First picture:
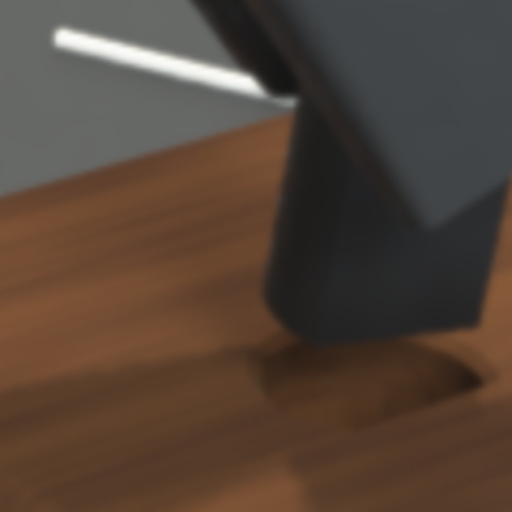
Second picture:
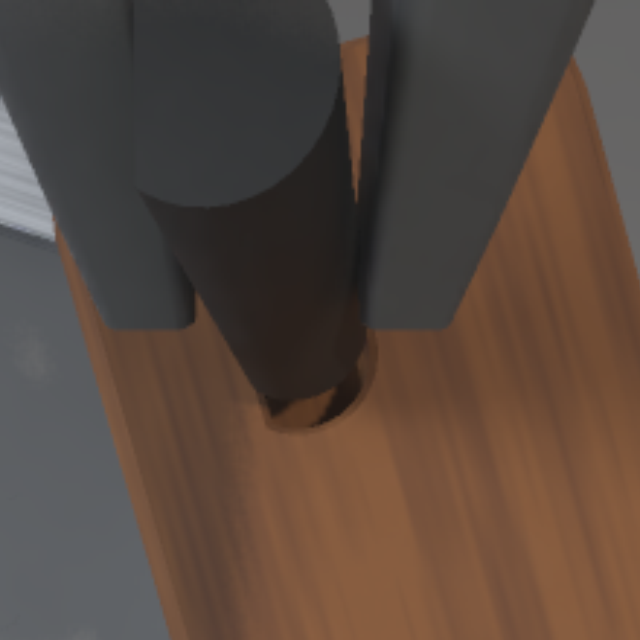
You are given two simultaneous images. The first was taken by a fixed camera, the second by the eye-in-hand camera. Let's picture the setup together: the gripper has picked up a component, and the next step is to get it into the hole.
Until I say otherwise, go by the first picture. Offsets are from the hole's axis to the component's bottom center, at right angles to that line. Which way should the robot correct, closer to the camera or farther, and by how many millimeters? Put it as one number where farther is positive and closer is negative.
+0.6 mm
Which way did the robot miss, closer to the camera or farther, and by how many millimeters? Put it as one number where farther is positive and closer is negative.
-0.6 mm
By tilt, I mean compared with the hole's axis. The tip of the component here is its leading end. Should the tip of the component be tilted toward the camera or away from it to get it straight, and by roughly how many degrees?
Toward the camera, 5.2°
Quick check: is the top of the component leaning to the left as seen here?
No.
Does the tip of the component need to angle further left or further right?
Further right
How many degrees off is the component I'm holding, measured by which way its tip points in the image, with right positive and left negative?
-5.1°
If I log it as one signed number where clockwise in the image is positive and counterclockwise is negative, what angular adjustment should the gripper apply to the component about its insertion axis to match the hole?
-15.9°
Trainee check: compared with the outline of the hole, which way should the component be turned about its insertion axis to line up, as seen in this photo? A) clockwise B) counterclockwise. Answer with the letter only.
B
